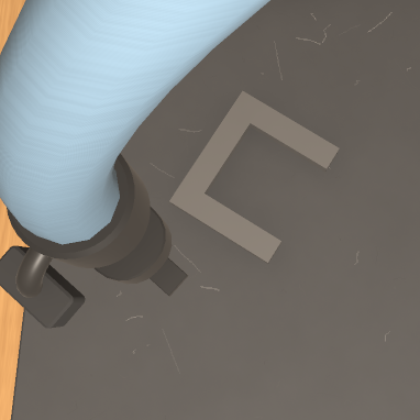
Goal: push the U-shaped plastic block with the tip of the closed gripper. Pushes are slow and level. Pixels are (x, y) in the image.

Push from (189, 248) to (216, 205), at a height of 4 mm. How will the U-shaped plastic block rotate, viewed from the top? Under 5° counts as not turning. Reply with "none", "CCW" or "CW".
none
